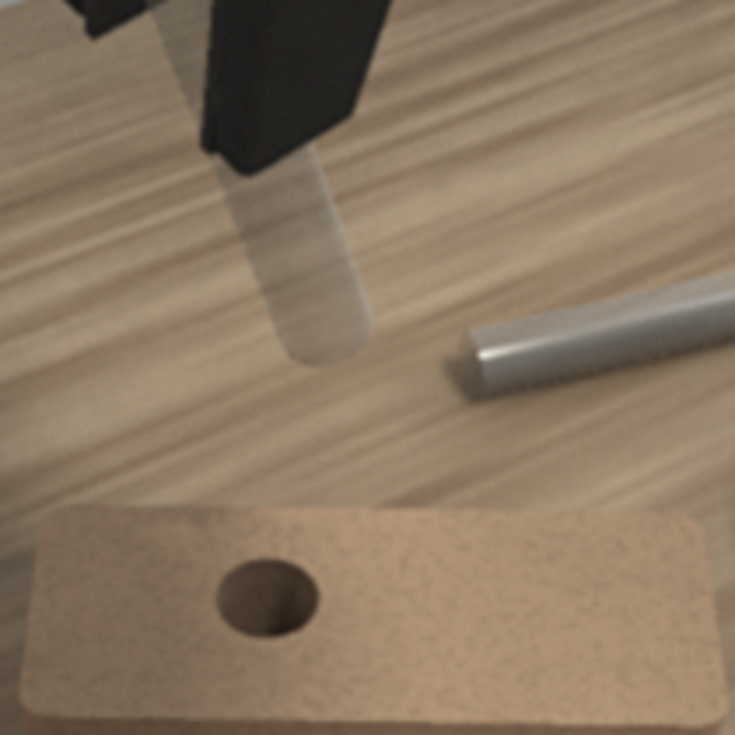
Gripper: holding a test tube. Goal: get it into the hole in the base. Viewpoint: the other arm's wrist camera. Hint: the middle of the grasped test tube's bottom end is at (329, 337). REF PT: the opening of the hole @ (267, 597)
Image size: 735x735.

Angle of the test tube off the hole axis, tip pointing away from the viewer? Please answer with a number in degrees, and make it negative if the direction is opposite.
-2
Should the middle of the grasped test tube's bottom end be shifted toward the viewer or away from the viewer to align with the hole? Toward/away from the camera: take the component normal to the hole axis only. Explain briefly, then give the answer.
Tip at (329, 337), hole at (267, 597)
Gap along the axis ≈ 32.4 mm
Pushed straight in, it lands at (325, 545)
Its miss has a component of 52.0 px away from the viewer
Scale that way ≈ 6.77 px/mm
Offset = 52.0 / 6.77 = 7.7 mm
=> toward
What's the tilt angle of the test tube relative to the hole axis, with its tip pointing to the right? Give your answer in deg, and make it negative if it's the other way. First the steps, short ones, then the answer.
Tip at (329, 337)
30 mm back along its center line: (241, 98)
If it were straight, that would be at (334, 92)
The difference has a component of 93.1 px to the left
At about 11.03 px/mm, that's 93.1 / 11.03 = 8.4 mm
Its upper end leans asin(8.4 / 30) = 16° that way, so its tip points to the right
=> 16
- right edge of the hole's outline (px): (319, 597)
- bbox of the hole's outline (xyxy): [215, 558, 319, 638]
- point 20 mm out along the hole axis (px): (265, 475)
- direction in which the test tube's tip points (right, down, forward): [0.28, 0.63, 0.73]
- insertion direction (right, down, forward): [0.00, 0.63, 0.78]
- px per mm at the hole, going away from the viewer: 6.9
